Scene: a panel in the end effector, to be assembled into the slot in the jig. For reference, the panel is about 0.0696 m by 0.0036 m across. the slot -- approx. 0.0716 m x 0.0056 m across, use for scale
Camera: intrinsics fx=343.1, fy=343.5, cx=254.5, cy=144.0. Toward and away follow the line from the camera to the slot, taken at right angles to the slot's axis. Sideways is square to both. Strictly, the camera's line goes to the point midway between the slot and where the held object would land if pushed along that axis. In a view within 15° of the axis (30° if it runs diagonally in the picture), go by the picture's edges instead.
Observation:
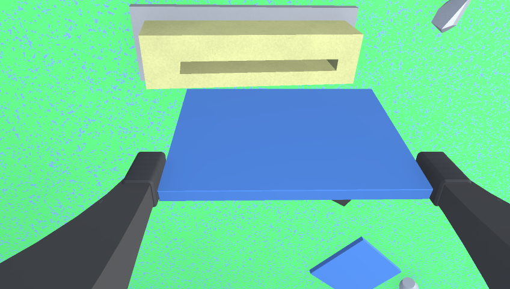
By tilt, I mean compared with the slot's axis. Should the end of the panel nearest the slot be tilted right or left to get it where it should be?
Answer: left
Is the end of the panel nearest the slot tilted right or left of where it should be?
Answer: right
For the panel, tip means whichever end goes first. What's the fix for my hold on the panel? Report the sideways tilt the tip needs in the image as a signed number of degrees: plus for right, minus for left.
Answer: -8°
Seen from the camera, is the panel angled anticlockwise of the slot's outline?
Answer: Yes
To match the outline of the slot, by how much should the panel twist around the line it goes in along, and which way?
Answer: Clockwise, 2°.
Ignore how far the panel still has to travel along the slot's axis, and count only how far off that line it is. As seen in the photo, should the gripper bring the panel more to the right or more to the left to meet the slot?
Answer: It should bring it more to the left.
